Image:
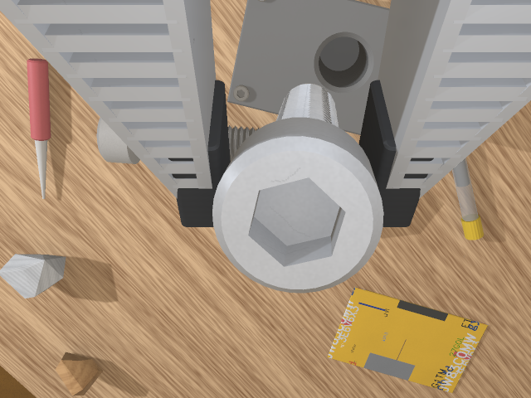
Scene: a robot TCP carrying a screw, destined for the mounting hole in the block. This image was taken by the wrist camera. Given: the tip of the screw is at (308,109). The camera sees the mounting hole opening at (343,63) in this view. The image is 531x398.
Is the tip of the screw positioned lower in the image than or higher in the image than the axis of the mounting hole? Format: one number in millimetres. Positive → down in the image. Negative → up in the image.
13.2

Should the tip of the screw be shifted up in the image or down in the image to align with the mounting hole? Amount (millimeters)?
up, 13.2 mm

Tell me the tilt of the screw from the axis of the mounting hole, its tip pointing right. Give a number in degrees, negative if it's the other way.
0
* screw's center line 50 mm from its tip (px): (304,145)
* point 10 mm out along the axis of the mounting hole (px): (344,65)
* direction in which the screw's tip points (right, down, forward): [0.10, -0.36, 0.93]
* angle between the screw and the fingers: 62°

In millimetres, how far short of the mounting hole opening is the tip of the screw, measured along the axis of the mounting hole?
Can't tell exactly from nearly end-on: about 24 to 47 mm. A look from the side would help.
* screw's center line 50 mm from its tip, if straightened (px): (303,144)
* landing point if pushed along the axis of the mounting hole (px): (310,94)
